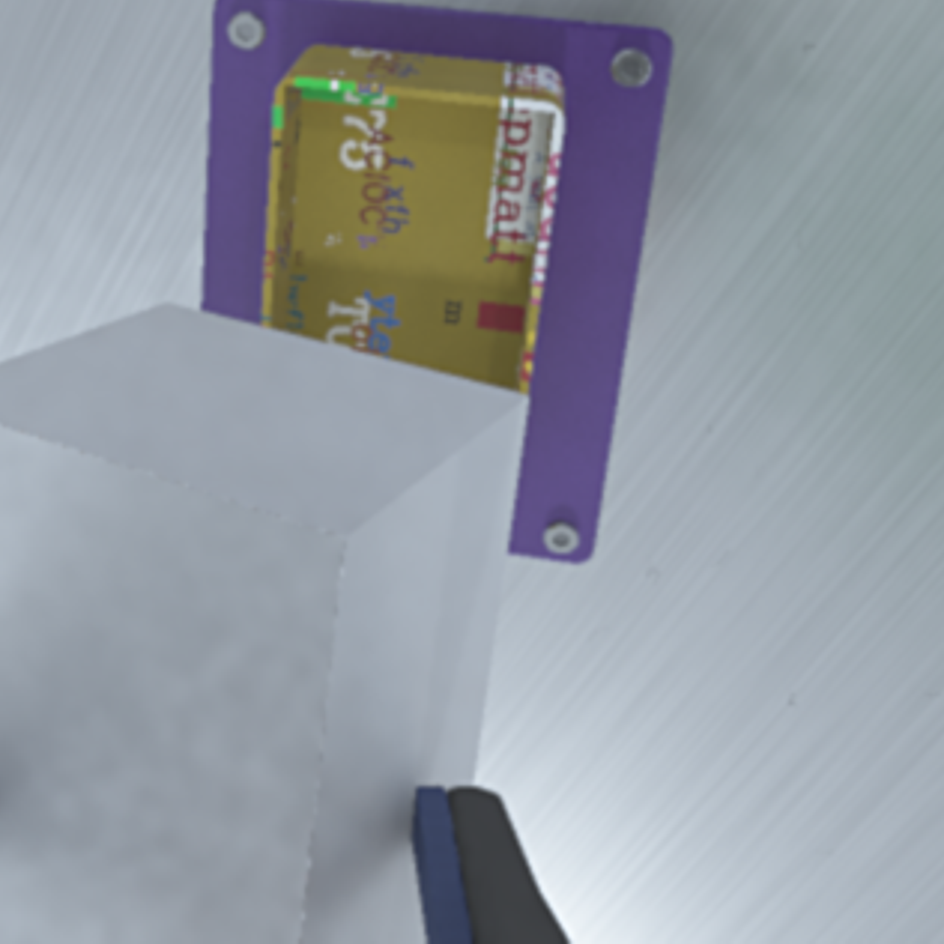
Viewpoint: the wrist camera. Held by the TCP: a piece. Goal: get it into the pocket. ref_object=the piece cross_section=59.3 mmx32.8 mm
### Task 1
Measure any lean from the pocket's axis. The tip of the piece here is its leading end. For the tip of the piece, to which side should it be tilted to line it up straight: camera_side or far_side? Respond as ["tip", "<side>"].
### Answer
["tip", "camera_side"]
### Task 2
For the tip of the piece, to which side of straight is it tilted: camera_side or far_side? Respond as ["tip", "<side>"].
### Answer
["tip", "far_side"]
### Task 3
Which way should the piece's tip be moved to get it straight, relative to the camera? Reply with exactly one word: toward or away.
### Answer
toward
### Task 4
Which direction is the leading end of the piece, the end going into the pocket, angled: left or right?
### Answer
right
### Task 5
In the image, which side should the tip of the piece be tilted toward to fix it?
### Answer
Left
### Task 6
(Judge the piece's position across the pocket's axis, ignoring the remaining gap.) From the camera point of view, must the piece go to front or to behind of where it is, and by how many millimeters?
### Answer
To front, 1.0 mm
